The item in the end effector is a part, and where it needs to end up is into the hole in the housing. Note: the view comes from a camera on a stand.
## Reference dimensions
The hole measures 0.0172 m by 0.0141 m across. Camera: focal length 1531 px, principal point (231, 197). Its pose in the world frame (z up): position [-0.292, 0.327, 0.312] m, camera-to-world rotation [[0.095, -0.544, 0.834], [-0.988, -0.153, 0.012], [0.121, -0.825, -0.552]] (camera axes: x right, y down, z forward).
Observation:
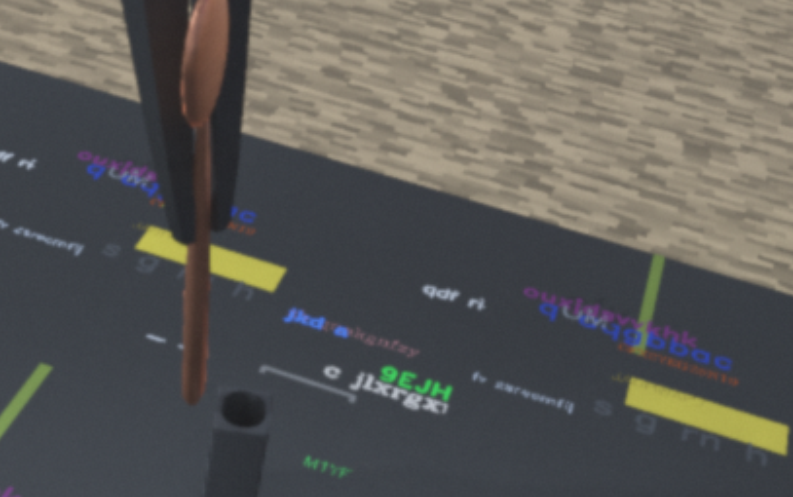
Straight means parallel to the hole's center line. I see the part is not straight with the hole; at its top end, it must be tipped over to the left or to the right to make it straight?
It must be tipped to the right.
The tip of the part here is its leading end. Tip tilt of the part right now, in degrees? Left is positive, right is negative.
-3.9°
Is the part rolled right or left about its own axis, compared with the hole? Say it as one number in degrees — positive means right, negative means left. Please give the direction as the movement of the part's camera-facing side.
-16.1
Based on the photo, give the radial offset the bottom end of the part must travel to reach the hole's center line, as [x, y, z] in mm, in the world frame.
[0.1, -16.1, 0.0]
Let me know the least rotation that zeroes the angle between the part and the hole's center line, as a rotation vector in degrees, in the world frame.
[4, 8, 0]
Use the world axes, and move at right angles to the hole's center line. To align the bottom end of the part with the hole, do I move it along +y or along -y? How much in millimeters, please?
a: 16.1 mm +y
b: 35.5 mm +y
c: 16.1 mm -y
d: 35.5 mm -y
c
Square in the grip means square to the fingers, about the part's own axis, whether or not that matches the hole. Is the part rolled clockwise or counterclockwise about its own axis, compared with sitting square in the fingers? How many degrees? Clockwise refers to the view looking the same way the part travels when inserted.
counterclockwise, 25.8°
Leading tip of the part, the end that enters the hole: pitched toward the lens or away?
Away
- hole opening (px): (243, 409)
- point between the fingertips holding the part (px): (202, 236)
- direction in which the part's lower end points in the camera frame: [-0.04, 0.75, 0.66]
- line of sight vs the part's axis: 41.3°
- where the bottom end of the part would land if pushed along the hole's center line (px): (193, 401)
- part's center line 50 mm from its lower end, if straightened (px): (211, 271)
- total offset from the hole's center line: 16.1 mm
